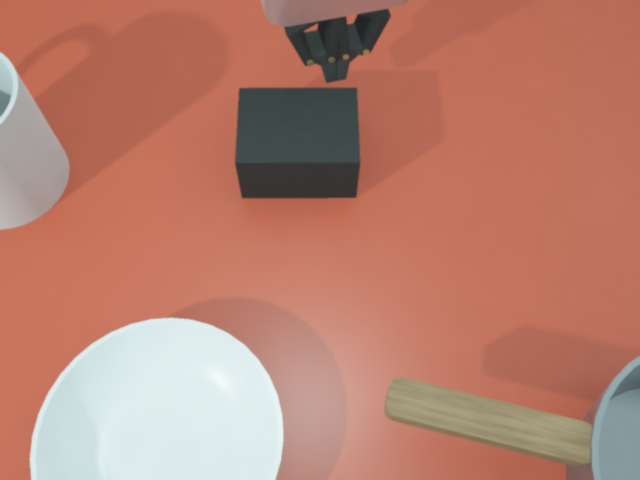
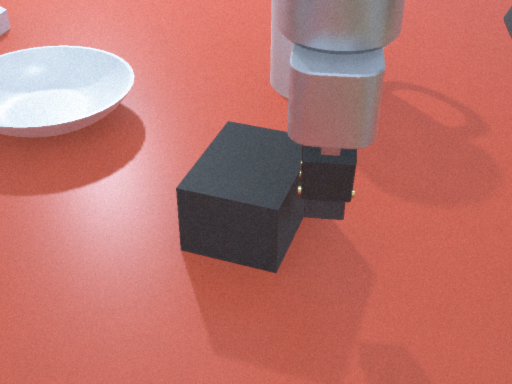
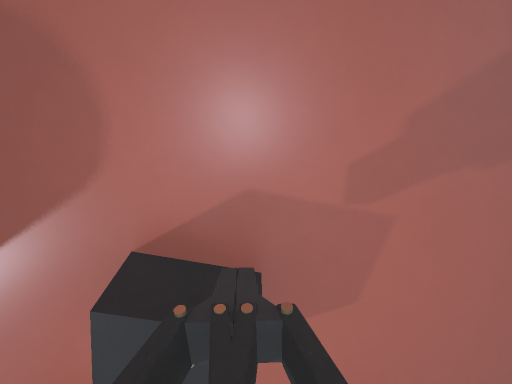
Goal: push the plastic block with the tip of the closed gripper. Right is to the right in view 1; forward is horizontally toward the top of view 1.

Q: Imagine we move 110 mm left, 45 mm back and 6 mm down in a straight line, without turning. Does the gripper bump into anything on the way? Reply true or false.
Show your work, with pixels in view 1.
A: Path of the gripper's tip: (332, 69) to (179, 123)
Height above the table: 41 mm to 35 mm
After 21 mm, a finger hits the plastic block at (294, 87).
Answer: true
